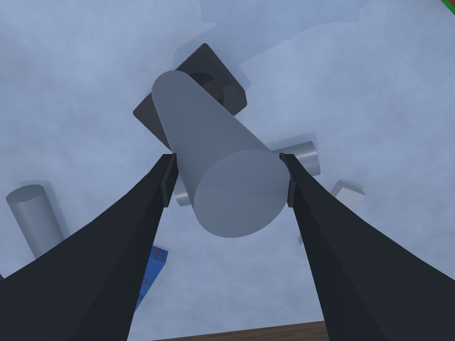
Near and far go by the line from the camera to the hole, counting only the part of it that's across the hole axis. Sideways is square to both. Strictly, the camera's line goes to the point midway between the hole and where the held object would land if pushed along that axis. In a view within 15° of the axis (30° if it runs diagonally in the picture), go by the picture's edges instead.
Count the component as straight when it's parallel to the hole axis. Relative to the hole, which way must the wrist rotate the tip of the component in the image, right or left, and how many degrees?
Right, 16 degrees
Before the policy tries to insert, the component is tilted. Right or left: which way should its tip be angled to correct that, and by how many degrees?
Right, 16 degrees
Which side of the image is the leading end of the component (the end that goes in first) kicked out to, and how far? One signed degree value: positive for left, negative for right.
16°
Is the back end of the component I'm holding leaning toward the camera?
Yes.
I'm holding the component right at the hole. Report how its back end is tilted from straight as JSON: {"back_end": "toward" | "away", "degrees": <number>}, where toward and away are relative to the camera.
{"back_end": "toward", "degrees": 9}
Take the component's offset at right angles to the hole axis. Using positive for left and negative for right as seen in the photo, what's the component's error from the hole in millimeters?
+15 mm
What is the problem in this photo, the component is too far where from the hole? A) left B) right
A
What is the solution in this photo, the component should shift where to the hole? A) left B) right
B
